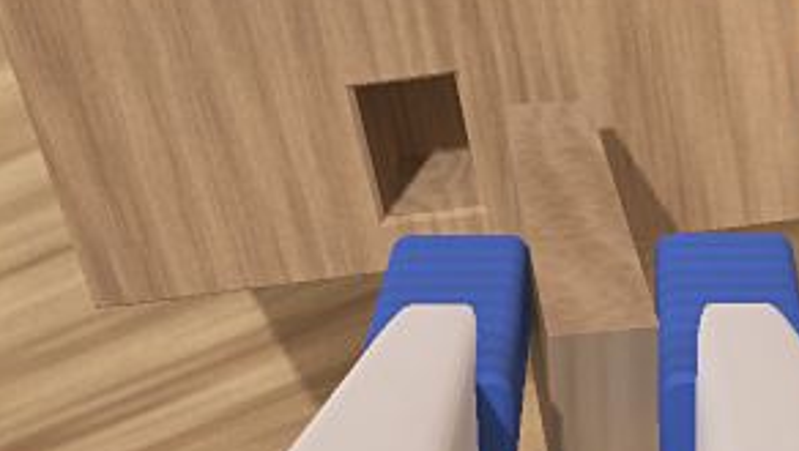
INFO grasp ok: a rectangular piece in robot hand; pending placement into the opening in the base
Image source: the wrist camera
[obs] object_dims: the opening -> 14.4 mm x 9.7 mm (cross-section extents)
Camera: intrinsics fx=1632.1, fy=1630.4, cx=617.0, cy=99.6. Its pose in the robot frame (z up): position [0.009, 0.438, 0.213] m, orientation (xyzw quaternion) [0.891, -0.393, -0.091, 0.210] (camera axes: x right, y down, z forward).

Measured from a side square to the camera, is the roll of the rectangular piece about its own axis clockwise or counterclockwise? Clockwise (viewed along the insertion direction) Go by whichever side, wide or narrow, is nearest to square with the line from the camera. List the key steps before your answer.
Across its tip, its midline runs from (504, 167) to (589, 161)
Square to the camera, that would run from (505, 174) to (588, 154)
So it's rolled about 10° clockwise
=> clockwise
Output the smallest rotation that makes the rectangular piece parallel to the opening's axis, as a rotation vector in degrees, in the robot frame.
[-5, -7, 0]
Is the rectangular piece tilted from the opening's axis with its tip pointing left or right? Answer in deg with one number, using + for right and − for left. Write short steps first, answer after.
Tip at (546, 164)
30 mm back along its center line: (589, 342)
If it were straight, that would be at (532, 355)
The difference has a component of 54.4 px right
At about 13.2 px/mm, that's 54.4 / 13.2 = 4.1 mm
Its rear end leans asin(4.1 / 30) = 8° that way, so its tip points left
=> -8
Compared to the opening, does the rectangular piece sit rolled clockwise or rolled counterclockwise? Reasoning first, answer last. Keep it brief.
Across its tip, its midline runs from (504, 167) to (589, 161)
Matched to the opening, that would run from (504, 172) to (588, 155)
So it's rolled about 8° clockwise
=> clockwise
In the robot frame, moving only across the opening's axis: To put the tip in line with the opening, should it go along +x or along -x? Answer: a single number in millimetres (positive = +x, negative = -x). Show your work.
Move right ≈ -12.0 mm, along [0.54, -0.84, 0.00]
Move to the far side ≈ 3.5 mm, along [-0.84, -0.54, 0.00]
x: -12.0 × 0.54 + 3.5 × -0.84 = -9.4 mm
=> -9.4
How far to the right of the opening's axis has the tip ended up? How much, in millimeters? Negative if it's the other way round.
12.0
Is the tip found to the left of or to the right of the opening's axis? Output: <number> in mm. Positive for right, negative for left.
12.0
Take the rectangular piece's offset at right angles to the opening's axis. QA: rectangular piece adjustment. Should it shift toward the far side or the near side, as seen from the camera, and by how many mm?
Far side, 3.5 mm
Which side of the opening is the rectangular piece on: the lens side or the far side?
the lens side
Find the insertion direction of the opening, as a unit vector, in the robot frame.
[0.00, 0.00, -1.00]
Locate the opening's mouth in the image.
(418, 150)
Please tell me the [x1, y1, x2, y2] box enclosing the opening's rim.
[352, 76, 482, 220]
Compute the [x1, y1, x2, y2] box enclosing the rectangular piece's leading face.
[501, 99, 590, 227]
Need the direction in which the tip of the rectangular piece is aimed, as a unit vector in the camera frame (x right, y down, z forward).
[-0.15, -0.42, 0.90]
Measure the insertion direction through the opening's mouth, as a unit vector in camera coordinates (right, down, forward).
[0.00, -0.45, 0.90]
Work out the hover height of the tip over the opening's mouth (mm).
5.4 mm
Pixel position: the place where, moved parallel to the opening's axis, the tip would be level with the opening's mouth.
(548, 136)
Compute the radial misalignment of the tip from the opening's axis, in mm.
12.5 mm
